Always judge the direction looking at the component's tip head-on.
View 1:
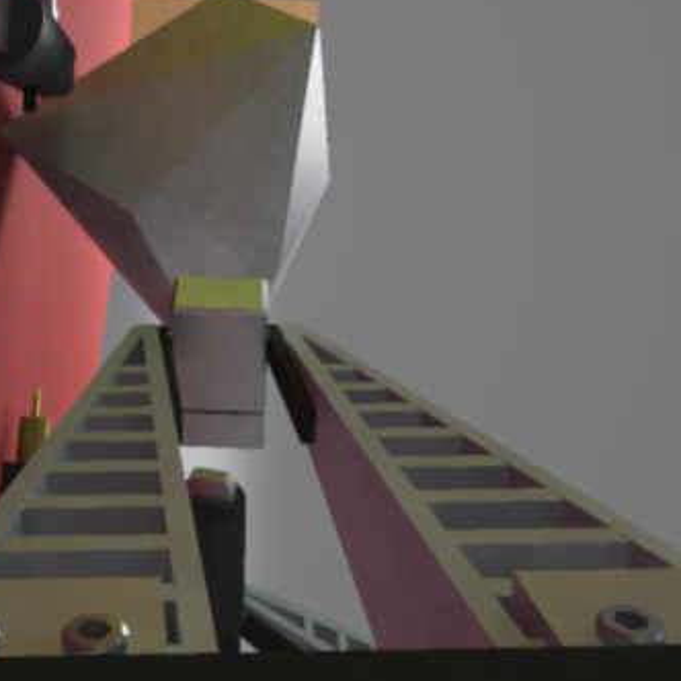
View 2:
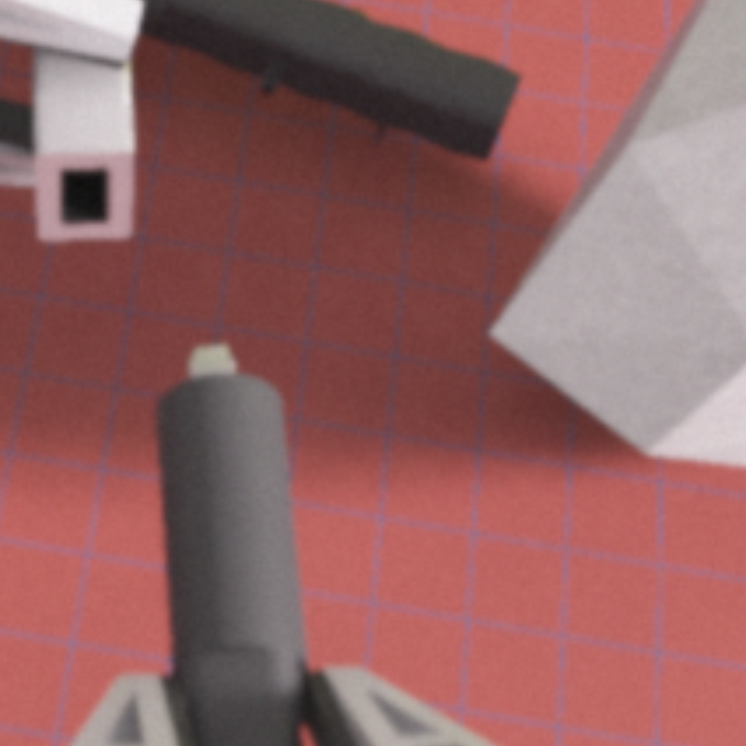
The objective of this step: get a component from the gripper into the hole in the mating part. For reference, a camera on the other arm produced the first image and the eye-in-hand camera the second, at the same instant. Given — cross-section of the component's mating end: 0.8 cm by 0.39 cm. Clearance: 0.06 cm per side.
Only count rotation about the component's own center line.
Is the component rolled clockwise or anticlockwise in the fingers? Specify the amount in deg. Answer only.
Clockwise, 11°
